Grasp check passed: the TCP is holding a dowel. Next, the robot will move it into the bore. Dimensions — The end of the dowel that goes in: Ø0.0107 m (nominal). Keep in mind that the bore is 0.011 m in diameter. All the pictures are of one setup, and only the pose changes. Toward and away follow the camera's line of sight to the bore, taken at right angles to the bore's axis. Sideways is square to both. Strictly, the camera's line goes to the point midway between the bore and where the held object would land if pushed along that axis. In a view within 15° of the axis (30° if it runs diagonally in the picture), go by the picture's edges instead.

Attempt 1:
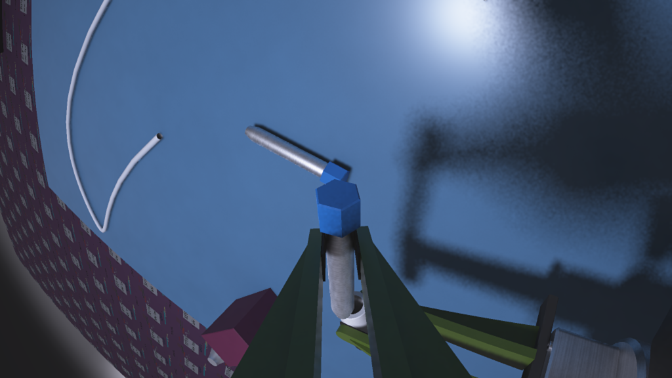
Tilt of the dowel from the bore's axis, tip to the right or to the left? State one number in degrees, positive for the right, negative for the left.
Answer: -11
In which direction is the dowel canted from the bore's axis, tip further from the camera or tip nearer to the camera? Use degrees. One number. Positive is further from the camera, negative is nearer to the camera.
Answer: 5
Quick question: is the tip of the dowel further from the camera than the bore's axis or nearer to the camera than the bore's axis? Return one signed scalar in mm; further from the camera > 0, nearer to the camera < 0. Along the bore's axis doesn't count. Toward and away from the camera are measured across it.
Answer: -3
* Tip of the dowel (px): (343, 312)
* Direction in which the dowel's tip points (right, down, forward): [0.04, 0.75, 0.66]

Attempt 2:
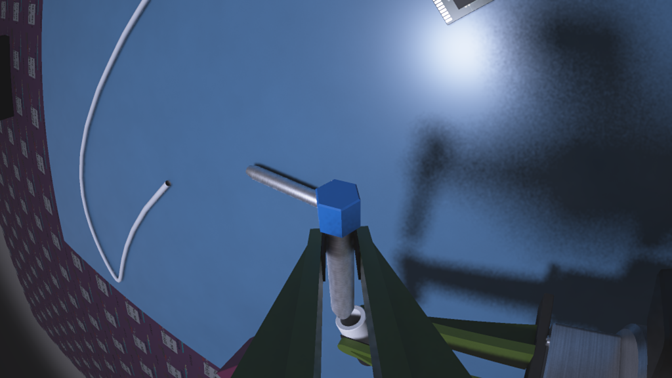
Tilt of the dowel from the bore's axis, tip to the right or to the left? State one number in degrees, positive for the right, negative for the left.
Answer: -13
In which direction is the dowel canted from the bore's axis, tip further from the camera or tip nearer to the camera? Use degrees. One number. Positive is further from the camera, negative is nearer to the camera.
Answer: 14
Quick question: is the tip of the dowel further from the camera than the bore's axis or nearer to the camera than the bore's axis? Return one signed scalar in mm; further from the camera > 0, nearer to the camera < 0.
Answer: -5
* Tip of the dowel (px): (343, 312)
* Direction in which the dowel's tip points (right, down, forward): [0.04, 0.75, 0.66]

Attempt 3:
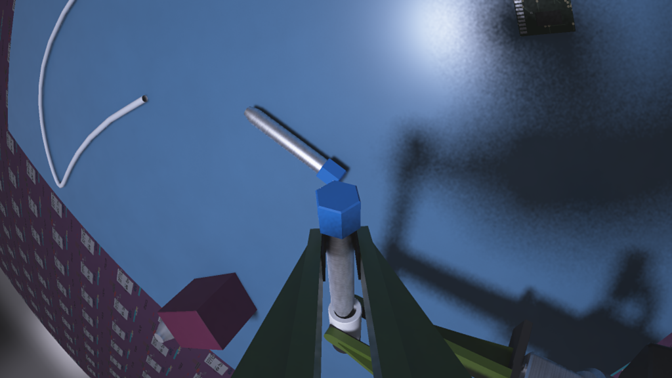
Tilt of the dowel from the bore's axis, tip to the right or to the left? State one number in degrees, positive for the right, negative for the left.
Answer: 0
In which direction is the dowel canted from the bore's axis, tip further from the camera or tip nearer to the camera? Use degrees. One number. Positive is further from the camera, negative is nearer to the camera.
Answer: 0
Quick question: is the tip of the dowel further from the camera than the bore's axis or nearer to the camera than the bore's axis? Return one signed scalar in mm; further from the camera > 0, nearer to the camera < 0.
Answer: -2
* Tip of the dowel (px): (343, 310)
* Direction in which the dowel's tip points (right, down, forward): [0.04, 0.73, 0.68]

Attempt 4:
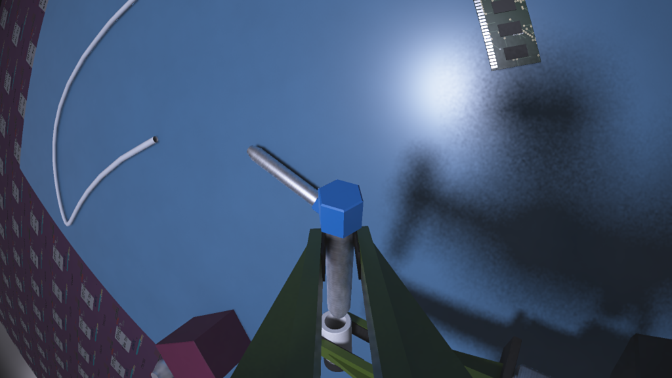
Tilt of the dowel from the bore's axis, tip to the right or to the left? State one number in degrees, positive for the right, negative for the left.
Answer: -2
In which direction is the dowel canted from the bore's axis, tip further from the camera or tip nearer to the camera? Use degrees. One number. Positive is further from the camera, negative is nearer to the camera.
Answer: 10
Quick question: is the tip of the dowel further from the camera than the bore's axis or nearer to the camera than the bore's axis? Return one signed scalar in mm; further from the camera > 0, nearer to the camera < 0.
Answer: -4
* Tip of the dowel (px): (338, 312)
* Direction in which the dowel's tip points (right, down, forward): [0.00, 0.74, 0.67]

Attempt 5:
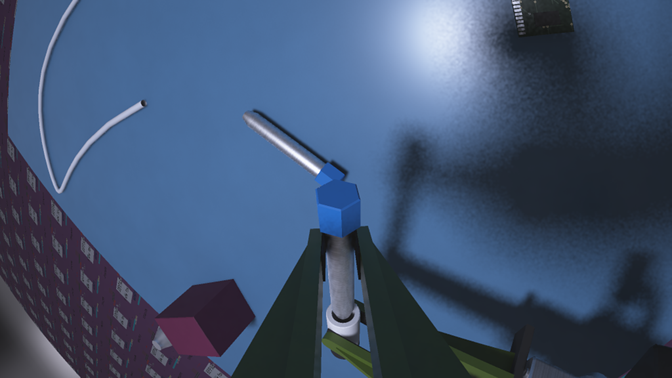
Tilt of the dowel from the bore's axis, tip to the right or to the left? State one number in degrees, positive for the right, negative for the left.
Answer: 0
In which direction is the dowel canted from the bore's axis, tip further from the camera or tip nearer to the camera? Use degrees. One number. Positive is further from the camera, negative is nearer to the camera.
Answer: 0
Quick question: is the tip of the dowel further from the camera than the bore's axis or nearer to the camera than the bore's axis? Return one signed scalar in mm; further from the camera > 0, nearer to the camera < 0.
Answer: 0
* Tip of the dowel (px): (343, 312)
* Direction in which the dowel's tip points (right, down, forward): [0.04, 0.75, 0.66]

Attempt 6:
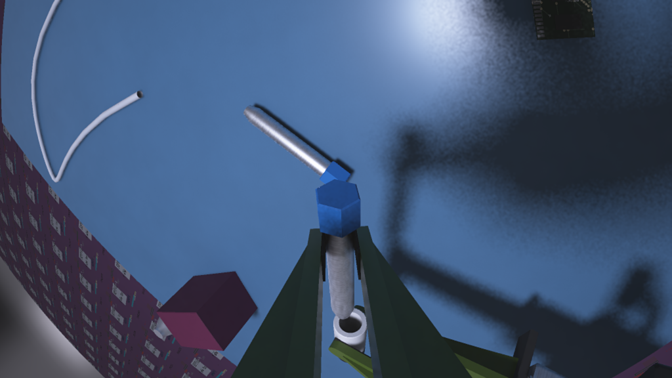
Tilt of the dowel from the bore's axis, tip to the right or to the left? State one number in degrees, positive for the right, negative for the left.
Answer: 0
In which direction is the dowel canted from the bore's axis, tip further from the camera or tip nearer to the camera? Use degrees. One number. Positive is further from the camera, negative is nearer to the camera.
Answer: -4
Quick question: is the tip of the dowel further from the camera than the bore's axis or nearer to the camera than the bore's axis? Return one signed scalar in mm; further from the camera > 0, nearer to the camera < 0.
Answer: 4
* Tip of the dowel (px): (343, 312)
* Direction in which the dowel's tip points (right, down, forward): [0.04, 0.75, 0.66]

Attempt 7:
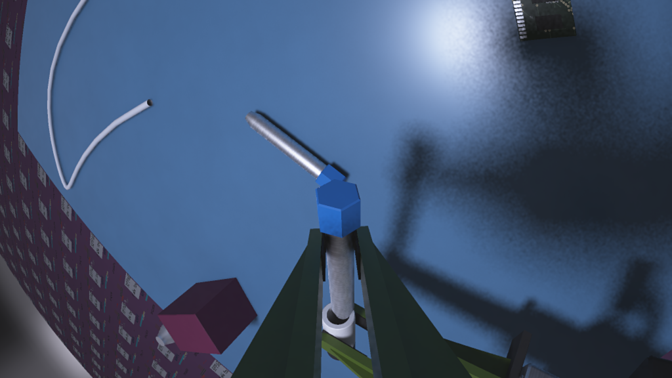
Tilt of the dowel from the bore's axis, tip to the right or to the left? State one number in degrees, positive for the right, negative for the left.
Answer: 0
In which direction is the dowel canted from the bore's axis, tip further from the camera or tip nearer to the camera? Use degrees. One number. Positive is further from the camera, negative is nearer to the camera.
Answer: 0
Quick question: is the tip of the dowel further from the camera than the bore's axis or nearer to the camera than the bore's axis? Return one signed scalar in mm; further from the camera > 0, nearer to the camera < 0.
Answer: 0
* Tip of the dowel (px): (343, 312)
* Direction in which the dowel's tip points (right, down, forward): [0.04, 0.75, 0.66]

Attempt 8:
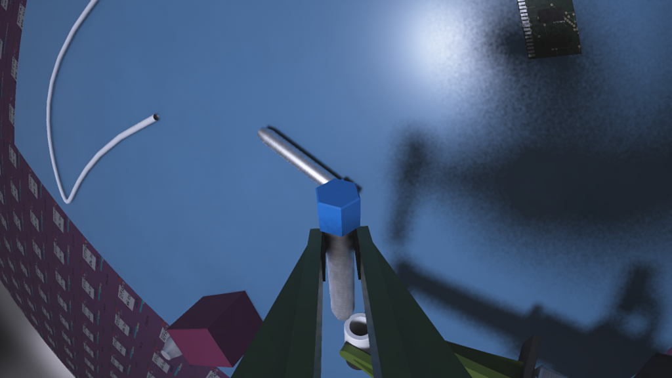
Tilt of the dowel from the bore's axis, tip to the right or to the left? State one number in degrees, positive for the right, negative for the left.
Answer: 0
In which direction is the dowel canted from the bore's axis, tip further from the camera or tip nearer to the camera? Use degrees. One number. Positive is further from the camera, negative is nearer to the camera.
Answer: 0
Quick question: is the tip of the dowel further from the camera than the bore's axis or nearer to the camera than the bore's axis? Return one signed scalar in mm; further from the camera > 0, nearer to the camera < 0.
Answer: 1
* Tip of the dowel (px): (343, 314)
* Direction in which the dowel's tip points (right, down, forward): [0.04, 0.76, 0.65]
